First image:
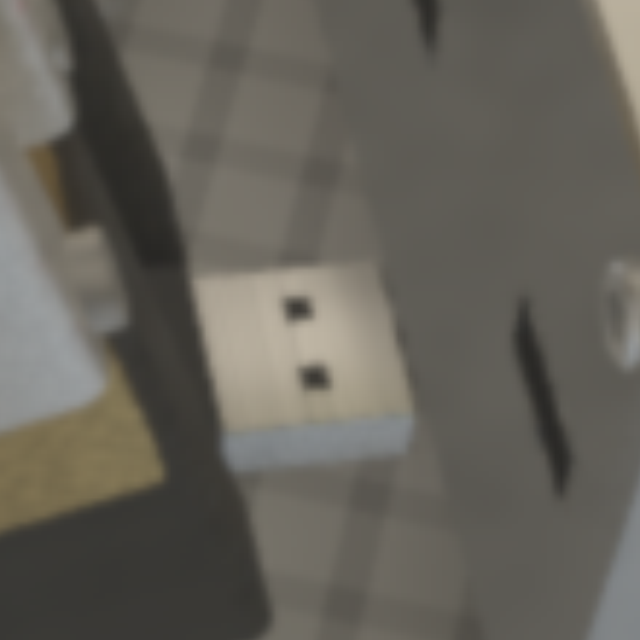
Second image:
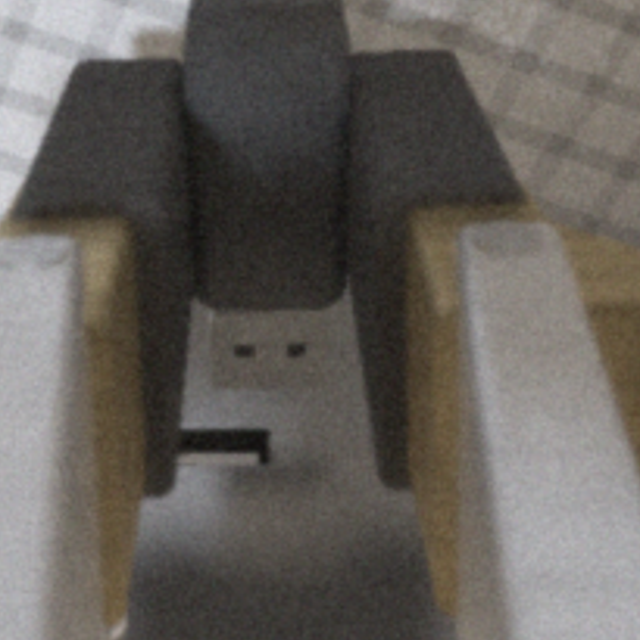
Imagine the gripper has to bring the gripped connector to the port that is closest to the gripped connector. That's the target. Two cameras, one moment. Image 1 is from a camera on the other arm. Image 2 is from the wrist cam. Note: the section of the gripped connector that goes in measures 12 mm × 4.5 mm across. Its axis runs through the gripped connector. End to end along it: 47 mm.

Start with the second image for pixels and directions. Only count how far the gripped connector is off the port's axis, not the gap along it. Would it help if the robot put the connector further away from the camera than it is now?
No
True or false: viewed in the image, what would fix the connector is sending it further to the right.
False
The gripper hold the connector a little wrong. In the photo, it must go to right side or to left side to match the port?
Left side
